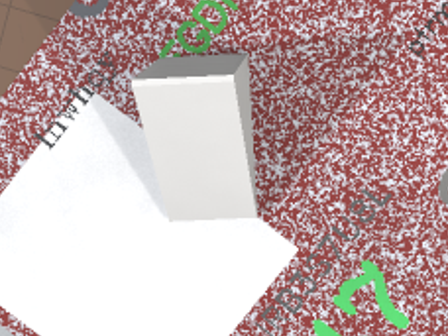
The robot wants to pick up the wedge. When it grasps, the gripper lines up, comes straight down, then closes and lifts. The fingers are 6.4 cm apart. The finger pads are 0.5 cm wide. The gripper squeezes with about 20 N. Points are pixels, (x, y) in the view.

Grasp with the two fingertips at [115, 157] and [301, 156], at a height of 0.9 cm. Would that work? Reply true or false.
true
